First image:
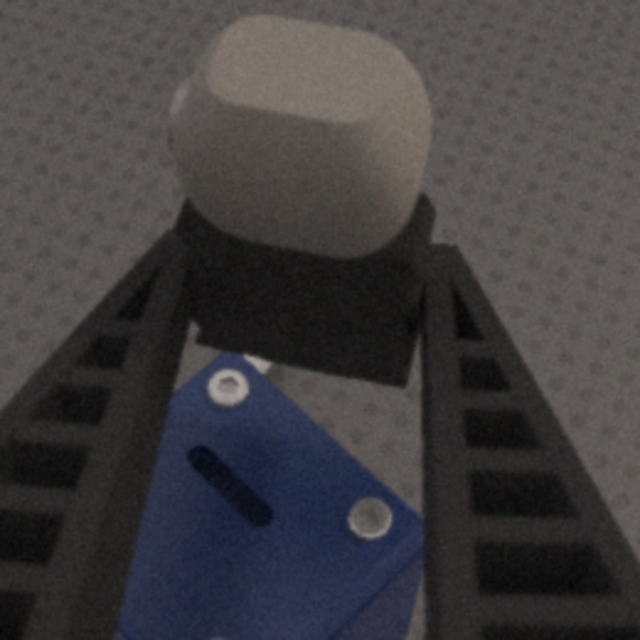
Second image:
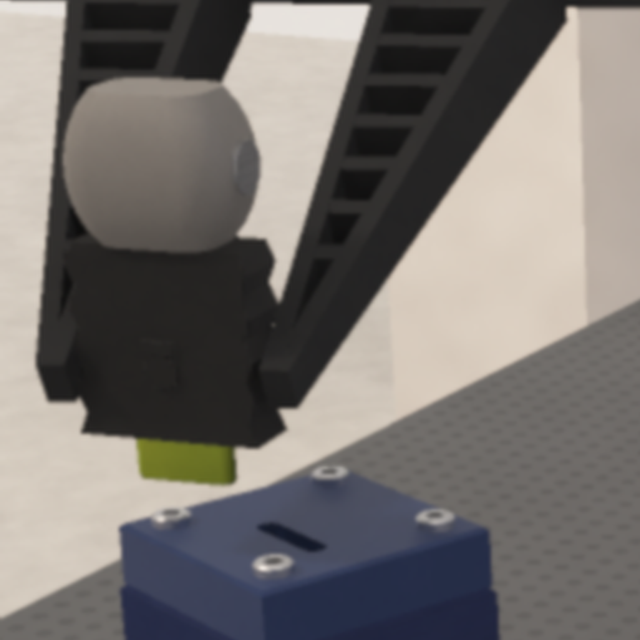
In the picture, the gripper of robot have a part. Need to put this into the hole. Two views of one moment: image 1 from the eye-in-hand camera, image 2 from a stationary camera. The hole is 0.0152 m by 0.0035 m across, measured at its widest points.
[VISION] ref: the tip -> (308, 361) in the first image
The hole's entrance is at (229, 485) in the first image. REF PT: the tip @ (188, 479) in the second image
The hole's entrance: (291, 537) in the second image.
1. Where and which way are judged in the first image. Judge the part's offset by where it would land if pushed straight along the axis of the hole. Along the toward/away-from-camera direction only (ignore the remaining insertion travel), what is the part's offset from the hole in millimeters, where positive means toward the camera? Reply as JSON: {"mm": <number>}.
{"mm": -10.5}

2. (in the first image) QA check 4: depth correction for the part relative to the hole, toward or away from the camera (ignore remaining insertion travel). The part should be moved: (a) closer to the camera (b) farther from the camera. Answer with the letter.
a

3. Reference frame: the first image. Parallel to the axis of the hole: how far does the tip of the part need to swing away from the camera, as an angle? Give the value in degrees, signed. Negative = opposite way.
0

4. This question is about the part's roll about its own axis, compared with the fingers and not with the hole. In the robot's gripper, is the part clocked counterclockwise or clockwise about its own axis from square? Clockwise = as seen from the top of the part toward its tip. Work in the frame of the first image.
clockwise
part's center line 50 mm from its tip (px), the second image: (158, 115)
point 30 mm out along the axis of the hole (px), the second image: (277, 333)

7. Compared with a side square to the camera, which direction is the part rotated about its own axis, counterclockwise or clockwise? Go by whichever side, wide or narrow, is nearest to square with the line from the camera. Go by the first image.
clockwise
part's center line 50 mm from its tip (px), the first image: (302, 95)

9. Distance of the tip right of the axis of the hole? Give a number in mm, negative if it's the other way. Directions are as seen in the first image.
+12.1

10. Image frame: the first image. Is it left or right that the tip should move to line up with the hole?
left
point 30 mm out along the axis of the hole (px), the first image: (207, 379)
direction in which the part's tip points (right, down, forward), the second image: [0.00, 0.94, 0.34]
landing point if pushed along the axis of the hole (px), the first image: (310, 405)

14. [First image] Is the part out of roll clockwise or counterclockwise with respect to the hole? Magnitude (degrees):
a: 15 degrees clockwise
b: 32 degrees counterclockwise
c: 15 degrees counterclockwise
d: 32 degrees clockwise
b

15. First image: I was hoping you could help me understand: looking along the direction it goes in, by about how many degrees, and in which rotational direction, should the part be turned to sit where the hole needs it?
32° clockwise
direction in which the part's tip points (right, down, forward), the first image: [-0.07, 0.57, 0.82]
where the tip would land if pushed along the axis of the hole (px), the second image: (195, 566)

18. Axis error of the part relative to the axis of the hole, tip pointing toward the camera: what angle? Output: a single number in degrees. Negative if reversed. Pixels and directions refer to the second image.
0
